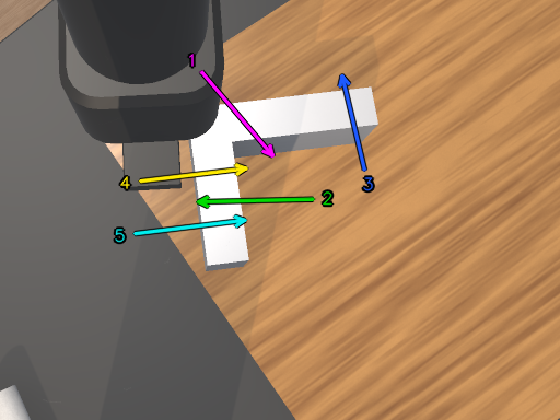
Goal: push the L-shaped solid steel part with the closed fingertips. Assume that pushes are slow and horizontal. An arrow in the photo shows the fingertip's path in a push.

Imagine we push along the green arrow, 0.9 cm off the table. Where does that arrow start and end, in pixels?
From (312, 199) to (198, 201)

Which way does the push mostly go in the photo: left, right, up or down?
left

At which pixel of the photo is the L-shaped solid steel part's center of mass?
(255, 157)

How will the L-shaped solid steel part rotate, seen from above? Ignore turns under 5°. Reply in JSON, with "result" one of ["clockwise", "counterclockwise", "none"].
{"result": "clockwise"}
